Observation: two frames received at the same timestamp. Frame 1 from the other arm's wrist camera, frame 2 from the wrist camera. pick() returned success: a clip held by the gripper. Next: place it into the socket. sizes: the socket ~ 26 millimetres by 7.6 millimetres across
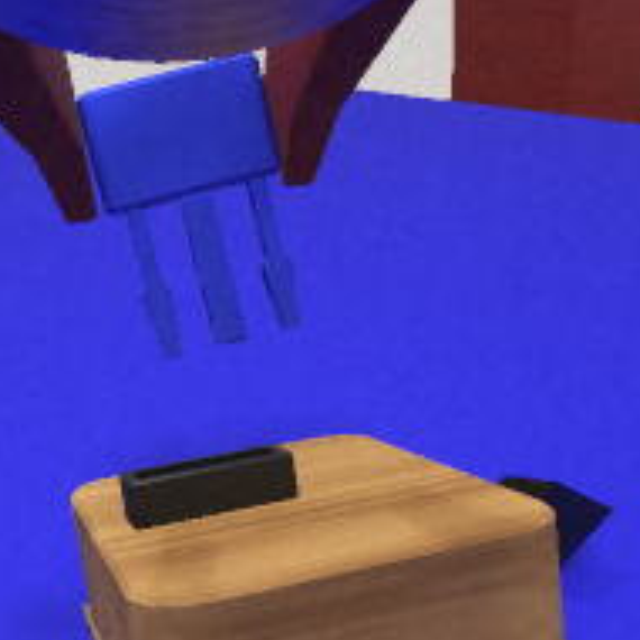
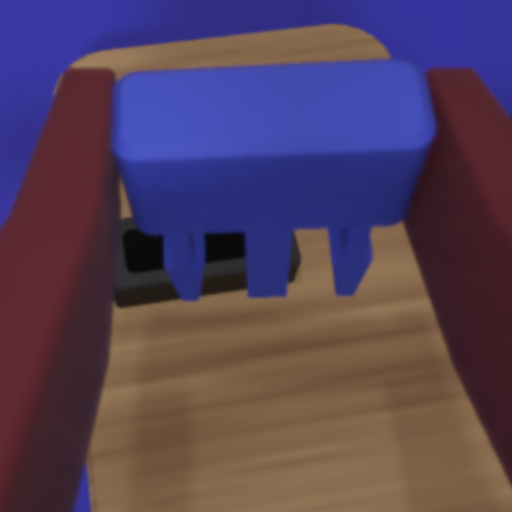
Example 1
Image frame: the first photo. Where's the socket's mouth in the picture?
[204, 462]

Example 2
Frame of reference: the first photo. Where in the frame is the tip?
[231, 341]

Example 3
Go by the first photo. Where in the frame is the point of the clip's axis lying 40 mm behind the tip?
[168, 93]

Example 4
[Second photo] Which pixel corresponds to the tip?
[265, 274]

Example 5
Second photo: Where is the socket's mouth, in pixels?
[203, 241]

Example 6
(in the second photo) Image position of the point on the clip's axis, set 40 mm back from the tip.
[268, 117]

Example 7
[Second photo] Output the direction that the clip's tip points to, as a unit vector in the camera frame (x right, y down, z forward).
[0.08, 0.56, 0.82]

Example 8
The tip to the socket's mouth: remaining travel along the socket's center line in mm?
22.2 mm

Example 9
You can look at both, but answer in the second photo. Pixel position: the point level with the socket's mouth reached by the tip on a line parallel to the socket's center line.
[249, 326]

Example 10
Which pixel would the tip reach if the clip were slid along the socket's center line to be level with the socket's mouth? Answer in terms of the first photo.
[250, 471]

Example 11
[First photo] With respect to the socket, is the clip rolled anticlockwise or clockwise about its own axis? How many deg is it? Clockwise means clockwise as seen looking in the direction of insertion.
Clockwise, 8.9°

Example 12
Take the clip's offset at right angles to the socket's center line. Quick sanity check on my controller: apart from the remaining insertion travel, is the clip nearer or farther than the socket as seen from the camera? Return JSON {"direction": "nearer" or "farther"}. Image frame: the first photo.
{"direction": "nearer"}

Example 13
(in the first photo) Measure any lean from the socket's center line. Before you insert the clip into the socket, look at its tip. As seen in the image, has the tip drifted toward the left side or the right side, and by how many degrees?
The right side, 6.0 degrees

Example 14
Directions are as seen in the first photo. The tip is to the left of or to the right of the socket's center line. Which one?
Right

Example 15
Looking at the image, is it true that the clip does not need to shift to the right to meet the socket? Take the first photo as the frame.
Yes

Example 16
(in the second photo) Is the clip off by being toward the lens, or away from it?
Toward the lens, 12.0 mm.

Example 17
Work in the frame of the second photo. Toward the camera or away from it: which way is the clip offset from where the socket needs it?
Toward

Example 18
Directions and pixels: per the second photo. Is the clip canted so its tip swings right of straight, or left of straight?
Right

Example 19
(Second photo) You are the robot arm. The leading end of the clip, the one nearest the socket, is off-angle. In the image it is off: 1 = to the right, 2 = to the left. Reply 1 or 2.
1
